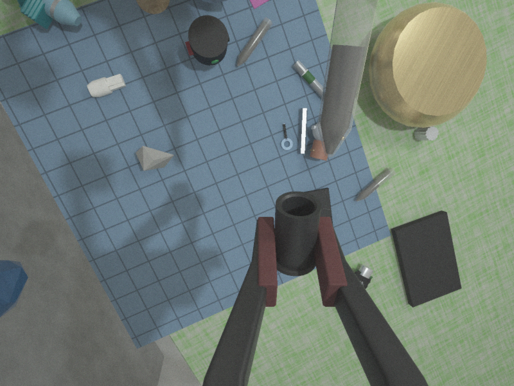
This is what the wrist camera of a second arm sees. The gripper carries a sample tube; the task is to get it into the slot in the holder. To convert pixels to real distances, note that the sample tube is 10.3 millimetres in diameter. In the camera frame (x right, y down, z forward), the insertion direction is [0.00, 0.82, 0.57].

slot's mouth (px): (298, 204)
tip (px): (329, 155)
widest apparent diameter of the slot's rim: 33 px
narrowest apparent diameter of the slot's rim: 20 px
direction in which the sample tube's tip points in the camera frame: [-0.06, 0.89, 0.46]
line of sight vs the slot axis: 53°
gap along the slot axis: 24 mm
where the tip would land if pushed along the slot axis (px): (320, 213)
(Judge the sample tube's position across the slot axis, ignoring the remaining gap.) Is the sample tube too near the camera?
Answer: Yes
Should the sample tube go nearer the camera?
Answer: No
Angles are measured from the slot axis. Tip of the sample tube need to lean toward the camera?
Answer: No
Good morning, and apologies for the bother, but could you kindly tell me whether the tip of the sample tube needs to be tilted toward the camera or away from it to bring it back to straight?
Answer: Away
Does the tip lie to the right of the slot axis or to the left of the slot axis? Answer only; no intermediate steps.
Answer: right
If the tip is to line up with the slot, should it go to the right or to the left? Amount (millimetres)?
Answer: left, 8 mm
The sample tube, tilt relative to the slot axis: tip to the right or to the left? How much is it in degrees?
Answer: left, 2°
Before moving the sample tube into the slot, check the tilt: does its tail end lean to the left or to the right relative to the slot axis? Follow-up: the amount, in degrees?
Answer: right, 2°
